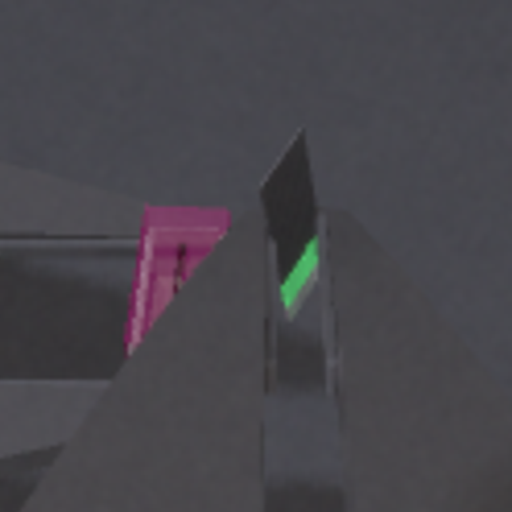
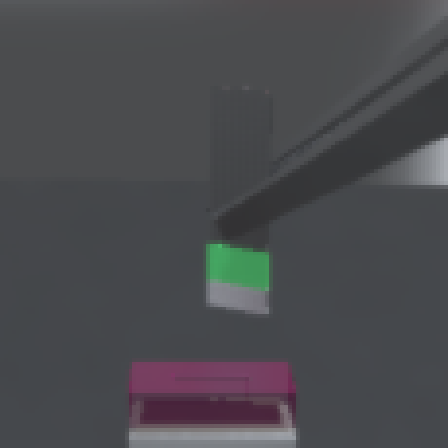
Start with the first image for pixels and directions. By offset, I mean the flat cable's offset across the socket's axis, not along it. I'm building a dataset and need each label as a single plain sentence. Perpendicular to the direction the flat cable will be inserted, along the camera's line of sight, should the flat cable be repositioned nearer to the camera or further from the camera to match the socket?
It should be repositioned further from the camera.

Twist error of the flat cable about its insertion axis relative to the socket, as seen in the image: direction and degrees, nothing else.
clockwise 29°

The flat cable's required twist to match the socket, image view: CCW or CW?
CCW

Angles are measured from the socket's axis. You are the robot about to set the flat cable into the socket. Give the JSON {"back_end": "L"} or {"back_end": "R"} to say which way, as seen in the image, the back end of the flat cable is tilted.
{"back_end": "L"}

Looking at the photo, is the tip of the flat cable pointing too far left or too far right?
It's pointing too far right.

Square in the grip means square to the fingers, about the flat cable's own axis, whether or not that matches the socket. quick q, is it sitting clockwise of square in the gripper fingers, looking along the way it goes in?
yes

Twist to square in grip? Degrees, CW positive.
-32°

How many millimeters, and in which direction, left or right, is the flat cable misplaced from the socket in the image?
18.5 mm, right

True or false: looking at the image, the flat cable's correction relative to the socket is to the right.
False

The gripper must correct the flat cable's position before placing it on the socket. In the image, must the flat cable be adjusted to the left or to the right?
To the left
